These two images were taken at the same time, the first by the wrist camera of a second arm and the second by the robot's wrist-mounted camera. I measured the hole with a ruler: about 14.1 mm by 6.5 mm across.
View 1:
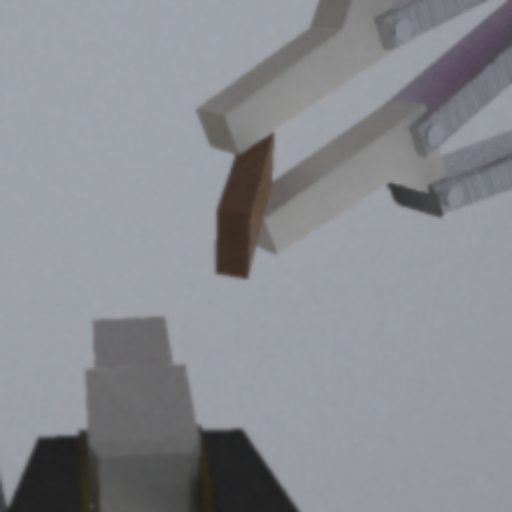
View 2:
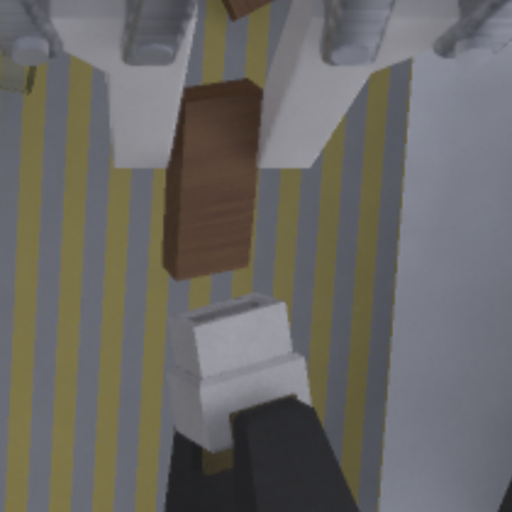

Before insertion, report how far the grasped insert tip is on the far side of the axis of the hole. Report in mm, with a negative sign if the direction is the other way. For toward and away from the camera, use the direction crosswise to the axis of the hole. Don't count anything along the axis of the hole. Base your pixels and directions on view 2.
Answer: -21.5

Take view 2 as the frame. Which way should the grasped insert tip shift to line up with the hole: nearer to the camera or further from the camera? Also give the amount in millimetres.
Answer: further, 21.5 mm

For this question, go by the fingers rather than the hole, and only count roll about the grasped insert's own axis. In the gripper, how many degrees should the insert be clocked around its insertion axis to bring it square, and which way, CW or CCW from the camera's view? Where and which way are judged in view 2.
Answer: 21° CW

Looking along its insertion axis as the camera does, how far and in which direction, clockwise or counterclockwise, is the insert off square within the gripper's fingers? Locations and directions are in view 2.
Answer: It's 21° counterclockwise off square in the fingers.

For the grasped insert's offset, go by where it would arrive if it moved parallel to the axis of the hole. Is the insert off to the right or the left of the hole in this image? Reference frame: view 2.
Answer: The left

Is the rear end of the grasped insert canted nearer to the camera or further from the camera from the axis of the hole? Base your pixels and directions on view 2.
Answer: nearer

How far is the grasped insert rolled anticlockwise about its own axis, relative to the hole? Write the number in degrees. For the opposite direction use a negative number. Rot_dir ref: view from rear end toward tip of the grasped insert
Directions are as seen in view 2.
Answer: -1

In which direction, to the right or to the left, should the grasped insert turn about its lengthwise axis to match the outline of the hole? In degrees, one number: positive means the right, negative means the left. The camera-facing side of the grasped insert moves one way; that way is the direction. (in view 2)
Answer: 1

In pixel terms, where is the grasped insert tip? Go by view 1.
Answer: (232, 245)

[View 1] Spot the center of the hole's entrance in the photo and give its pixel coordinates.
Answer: (129, 362)

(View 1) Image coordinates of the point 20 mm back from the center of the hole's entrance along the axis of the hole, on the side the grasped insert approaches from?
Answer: (119, 275)

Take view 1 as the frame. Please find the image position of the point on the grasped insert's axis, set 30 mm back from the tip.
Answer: (258, 155)

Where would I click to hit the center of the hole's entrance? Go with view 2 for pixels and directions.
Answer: (225, 309)

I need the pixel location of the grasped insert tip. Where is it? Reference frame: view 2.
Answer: (205, 266)

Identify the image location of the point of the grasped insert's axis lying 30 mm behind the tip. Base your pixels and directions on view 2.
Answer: (217, 94)

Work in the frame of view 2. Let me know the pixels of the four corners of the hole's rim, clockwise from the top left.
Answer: (184, 315), (250, 297), (267, 302), (199, 321)

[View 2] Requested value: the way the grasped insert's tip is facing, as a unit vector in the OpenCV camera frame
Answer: [0.00, 0.84, 0.54]

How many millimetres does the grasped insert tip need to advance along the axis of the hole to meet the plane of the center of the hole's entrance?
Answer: 13.5 mm

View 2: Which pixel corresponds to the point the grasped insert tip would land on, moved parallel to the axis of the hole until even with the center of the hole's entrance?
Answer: (217, 344)

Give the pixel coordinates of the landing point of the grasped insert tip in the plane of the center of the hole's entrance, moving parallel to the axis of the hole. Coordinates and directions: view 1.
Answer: (250, 303)

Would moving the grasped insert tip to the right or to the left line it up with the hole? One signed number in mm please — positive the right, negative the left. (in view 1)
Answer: -20.1
